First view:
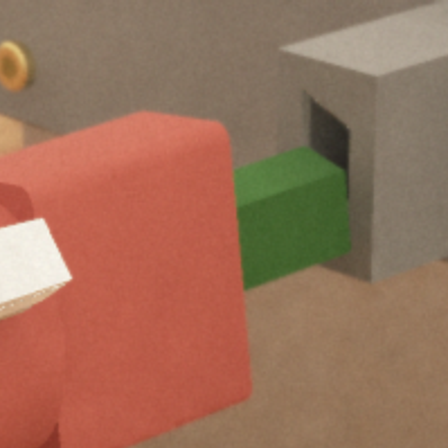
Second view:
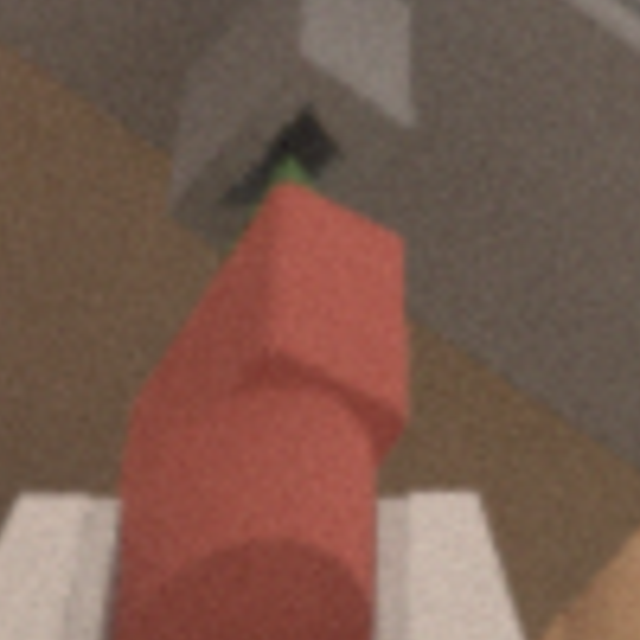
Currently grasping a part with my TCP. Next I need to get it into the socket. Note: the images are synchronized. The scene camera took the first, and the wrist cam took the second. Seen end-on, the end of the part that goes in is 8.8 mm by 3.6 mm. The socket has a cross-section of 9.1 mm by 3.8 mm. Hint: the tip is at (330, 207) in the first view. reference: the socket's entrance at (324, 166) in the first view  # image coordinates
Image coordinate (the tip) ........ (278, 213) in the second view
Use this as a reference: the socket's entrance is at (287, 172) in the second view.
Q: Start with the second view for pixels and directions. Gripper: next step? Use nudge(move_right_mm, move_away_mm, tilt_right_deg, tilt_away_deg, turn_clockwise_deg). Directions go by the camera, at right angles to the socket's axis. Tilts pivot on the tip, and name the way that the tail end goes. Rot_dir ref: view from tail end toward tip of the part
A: nudge(0.5, -2.9, 0, -1, 7)

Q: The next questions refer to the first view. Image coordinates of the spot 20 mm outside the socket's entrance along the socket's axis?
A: (117, 234)

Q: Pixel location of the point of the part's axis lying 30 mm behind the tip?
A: (11, 321)

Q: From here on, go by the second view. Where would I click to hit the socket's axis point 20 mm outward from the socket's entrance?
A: (276, 342)

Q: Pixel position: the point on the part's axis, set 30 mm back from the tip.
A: (252, 501)

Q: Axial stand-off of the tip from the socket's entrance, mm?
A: 1 mm

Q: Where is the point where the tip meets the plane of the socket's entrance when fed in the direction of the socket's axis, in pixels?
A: (278, 209)

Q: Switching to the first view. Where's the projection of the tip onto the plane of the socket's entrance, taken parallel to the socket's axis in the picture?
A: (336, 205)

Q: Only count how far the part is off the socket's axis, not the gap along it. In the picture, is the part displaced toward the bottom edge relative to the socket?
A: Yes

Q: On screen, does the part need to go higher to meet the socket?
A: Yes
